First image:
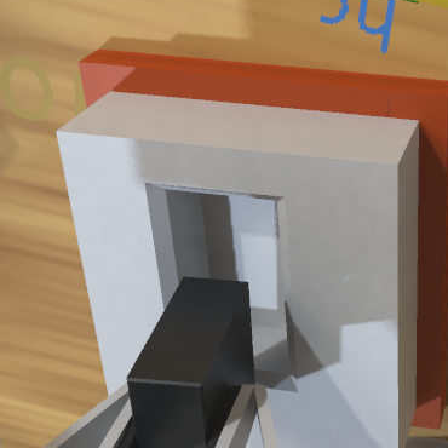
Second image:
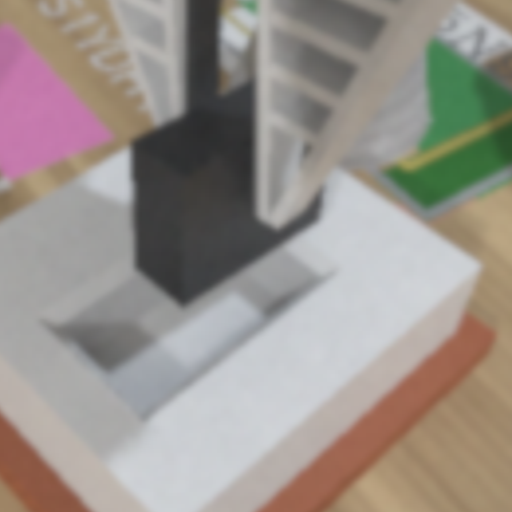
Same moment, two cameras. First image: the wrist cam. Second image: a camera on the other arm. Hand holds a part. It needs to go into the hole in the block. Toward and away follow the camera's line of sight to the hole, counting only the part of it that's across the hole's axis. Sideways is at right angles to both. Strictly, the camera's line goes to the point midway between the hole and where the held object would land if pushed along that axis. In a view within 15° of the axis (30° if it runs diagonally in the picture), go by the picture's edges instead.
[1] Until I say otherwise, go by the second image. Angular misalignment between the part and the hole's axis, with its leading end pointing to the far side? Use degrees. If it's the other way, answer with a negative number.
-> -5

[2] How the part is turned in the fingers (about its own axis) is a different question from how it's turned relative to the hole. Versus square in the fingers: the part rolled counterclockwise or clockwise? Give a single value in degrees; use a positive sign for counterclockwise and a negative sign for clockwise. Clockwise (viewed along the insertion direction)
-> -3

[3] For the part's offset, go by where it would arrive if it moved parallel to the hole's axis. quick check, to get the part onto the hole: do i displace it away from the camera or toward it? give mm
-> toward the camera, 5.2 mm

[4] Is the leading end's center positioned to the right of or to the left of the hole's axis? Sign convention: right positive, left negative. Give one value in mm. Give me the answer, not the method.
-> 3.9

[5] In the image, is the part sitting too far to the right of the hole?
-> Yes

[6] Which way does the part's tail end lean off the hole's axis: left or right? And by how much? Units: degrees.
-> 3° left

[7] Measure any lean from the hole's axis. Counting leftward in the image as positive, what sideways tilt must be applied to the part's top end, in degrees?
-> -3°
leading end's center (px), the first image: (222, 343)
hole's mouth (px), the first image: (225, 293)
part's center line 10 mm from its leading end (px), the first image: (200, 393)
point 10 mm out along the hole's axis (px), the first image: (196, 336)
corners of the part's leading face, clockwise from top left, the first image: (184, 275), (249, 280), (257, 406), (197, 401)
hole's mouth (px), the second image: (193, 291)
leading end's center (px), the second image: (229, 245)
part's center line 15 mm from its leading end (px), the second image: (234, 152)
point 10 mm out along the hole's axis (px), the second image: (198, 238)
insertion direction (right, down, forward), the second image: [-0.03, 0.71, 0.71]
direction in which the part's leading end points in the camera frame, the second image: [0.01, 0.77, 0.64]
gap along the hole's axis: 3.6 mm
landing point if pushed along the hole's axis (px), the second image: (227, 264)
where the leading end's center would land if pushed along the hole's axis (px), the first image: (231, 328)

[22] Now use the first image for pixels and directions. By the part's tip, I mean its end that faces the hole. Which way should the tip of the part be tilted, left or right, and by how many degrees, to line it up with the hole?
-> Right, 6 degrees
